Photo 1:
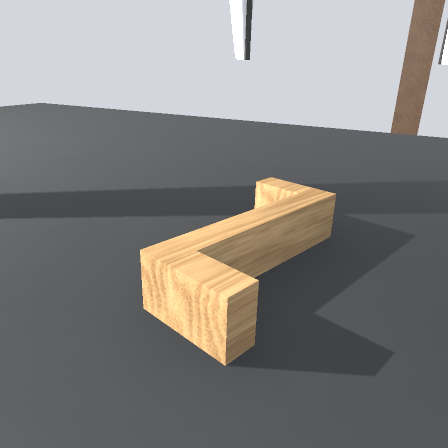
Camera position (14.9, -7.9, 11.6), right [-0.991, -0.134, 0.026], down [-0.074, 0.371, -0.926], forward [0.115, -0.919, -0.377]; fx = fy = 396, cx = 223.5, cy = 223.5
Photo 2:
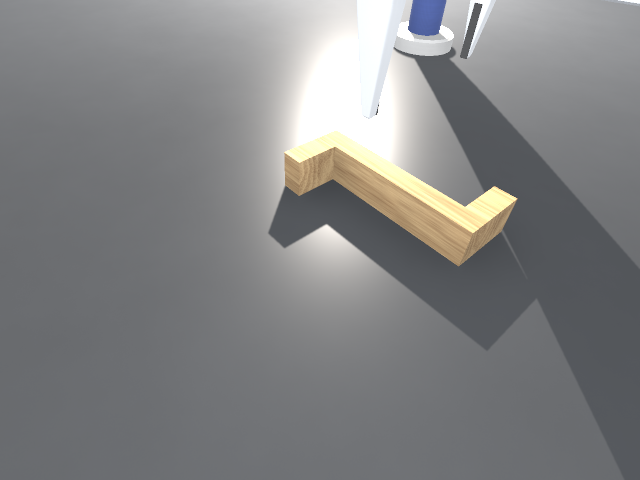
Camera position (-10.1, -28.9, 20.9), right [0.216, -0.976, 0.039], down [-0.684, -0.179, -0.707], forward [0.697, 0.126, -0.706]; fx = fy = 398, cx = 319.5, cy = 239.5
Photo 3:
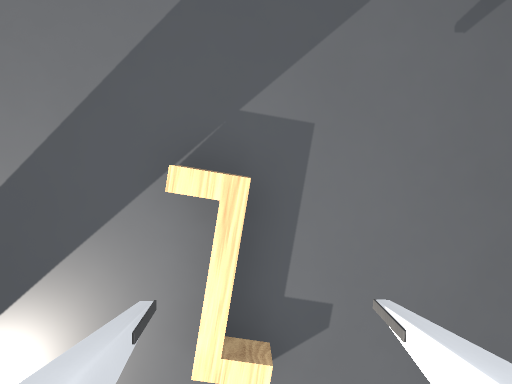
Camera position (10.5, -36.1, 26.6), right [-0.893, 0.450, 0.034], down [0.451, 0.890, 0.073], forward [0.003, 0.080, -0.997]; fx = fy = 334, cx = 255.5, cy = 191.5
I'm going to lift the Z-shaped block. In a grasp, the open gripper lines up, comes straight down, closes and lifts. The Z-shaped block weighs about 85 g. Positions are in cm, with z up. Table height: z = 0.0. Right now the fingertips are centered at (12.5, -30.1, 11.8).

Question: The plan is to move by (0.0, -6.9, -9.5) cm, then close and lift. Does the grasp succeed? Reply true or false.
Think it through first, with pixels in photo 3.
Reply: Open fingertips: (145, 168) and (282, 169)
Their height above the table: 2.3 cm
Way in: clear.
The fingers overlap it by 1.0 cm from their tips.
They meet a corner or a slope.
That's too steep for friction to hold.
Answer: false
